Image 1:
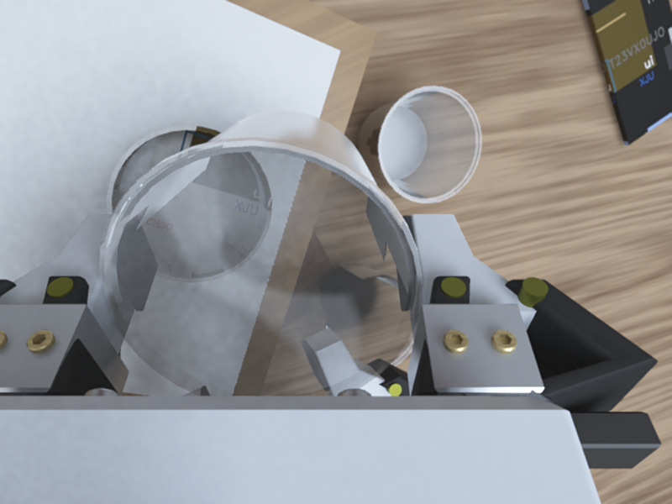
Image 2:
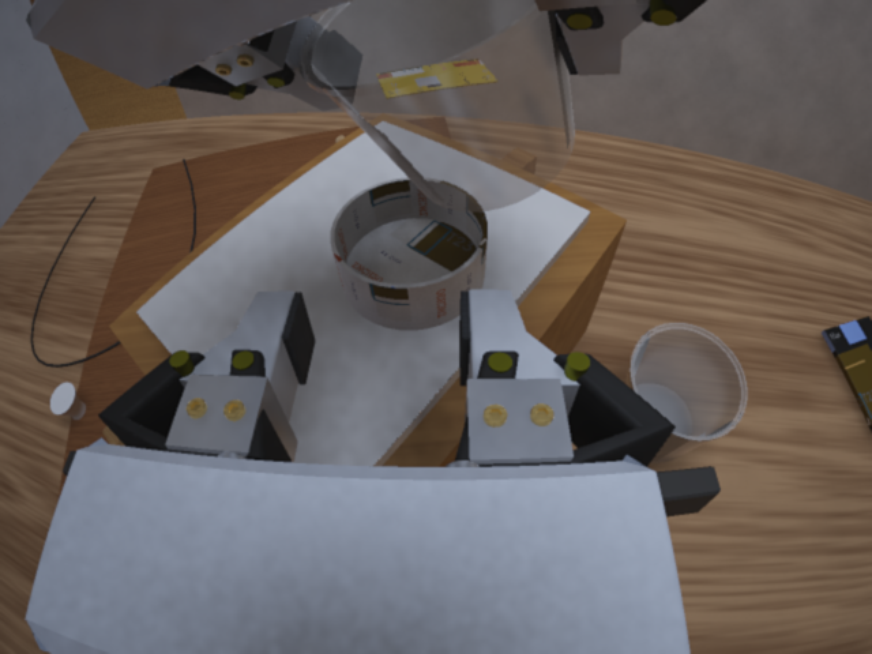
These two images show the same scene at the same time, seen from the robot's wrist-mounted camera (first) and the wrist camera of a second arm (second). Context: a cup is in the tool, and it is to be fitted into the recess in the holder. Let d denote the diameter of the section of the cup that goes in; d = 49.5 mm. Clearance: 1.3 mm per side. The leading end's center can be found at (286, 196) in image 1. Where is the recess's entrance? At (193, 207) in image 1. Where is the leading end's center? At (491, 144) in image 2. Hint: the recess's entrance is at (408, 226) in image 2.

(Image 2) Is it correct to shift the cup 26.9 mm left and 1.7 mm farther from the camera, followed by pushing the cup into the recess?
Not yet. Tilt the cup's back end 21 deg right and 9 deg farther from the camera, pivoting on its leading end. Then make that move, and push it straight in.
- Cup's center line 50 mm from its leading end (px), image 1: (263, 292)
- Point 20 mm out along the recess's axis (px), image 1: (194, 216)
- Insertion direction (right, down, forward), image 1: [-0.29, -0.24, 0.93]
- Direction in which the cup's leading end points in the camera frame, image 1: [0.00, -0.49, 0.87]
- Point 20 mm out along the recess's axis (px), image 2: (403, 181)
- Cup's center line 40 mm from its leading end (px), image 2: (439, 36)
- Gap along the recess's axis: 34.7 mm
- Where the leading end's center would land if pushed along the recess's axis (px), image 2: (486, 227)
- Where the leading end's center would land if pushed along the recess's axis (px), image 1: (267, 183)

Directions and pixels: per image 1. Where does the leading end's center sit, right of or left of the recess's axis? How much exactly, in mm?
Right, 25.9 mm

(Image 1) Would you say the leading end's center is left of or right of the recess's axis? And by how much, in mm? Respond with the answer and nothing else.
Right, 25.9 mm

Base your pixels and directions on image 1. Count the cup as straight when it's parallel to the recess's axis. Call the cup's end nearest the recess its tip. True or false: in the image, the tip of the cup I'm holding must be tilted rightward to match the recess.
False

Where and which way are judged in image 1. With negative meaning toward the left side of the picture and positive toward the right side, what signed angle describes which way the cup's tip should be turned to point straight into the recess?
-17°
